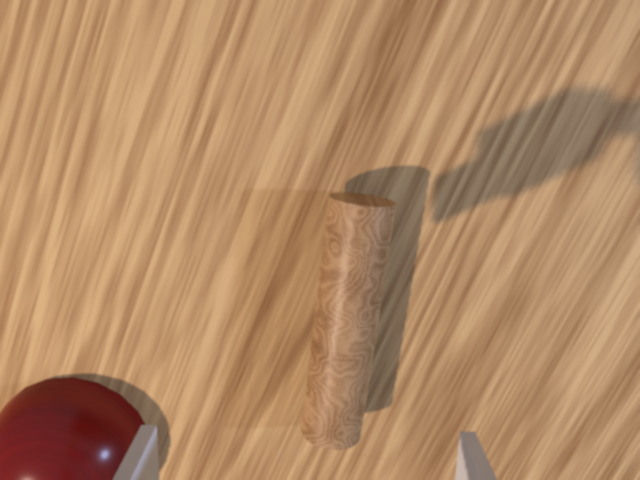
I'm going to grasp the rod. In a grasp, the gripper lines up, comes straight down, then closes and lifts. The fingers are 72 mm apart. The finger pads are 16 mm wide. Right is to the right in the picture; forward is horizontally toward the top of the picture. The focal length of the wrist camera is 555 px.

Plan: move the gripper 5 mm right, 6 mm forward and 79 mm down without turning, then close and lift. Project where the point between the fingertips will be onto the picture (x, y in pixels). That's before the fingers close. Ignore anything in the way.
(325, 308)

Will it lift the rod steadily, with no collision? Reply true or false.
false

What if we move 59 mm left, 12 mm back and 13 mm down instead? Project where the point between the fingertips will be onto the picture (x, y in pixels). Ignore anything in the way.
(91, 462)
